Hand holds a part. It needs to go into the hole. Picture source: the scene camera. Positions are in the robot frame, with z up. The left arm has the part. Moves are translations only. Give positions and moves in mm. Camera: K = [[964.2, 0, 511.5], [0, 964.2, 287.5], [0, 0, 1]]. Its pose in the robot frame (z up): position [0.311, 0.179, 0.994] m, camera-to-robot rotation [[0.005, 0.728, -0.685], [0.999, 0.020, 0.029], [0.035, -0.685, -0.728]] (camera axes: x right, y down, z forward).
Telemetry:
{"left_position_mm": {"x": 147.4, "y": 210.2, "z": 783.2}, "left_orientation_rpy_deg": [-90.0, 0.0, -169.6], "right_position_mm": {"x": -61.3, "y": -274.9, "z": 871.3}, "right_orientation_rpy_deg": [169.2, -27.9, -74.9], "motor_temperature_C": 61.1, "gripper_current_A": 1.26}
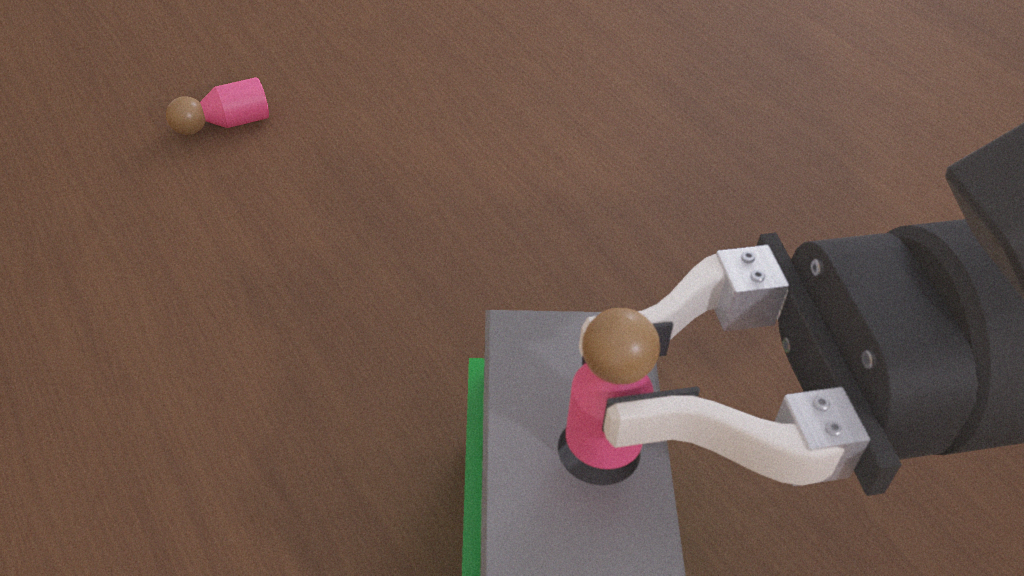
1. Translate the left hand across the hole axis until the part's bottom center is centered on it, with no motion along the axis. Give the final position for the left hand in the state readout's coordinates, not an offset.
{"x": 147.6, "y": 209.4, "z": 783.2}

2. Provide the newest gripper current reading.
1.26 A
